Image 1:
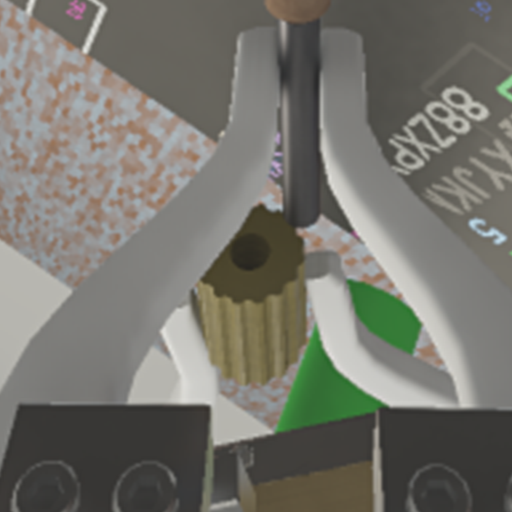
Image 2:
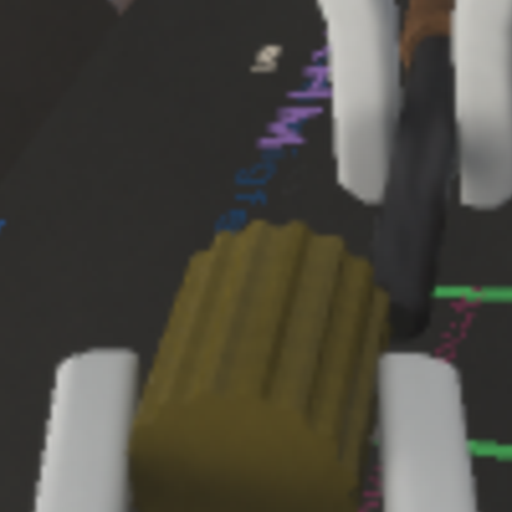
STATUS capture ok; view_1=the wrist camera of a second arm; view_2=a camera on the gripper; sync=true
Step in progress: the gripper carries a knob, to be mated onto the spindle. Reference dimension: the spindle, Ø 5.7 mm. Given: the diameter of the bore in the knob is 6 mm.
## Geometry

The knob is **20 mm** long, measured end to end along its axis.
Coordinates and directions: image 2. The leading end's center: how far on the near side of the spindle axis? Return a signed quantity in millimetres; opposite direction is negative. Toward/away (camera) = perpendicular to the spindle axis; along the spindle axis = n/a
1

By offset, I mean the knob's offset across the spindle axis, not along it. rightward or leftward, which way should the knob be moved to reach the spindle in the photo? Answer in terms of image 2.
rightward

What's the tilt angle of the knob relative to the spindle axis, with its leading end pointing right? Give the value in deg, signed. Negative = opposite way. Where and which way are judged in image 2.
-0.2
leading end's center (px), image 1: (249, 251)
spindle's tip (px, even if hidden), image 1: (301, 215)
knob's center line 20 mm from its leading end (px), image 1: (255, 332)
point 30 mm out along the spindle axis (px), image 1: (303, 332)
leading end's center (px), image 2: (285, 309)
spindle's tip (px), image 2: (392, 321)
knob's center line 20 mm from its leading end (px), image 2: (238, 488)
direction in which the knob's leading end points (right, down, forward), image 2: [0.17, -0.41, 0.90]
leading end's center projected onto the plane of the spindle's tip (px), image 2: (292, 282)
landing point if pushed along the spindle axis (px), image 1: (249, 236)
